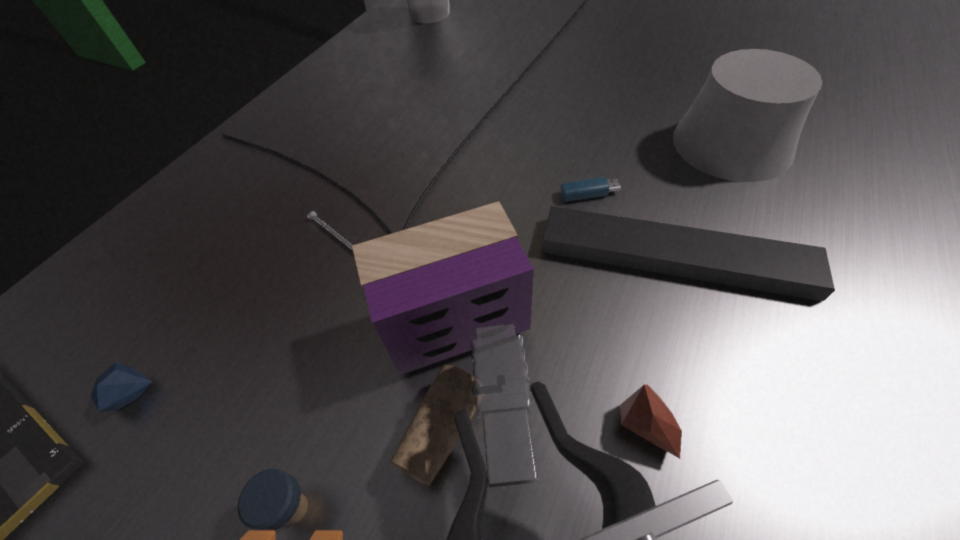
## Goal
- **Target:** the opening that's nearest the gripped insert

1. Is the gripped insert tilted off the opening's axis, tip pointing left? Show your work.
Tip at [495, 328]
50 mm back along its center line: [513, 482]
If it were straight, that would be at [556, 472]
The difference has a component of 43.4 px left
At about 3.52 px/mm, that's 43.4 / 3.52 = 12.3 mm
Its rear end leans asin(12.3 / 50) = 14° that way, so its tip points right
Answer: No
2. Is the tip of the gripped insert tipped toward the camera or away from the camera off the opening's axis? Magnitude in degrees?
Away, 4°
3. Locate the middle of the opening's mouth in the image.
[489, 297]
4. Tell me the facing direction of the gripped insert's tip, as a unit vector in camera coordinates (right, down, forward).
[-0.08, -0.78, 0.61]
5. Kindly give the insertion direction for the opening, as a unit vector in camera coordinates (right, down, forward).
[-0.33, -0.75, 0.58]
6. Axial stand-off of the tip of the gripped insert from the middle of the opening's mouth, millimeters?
11.8 mm
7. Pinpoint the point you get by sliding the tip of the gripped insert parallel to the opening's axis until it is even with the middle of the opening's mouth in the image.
[483, 302]
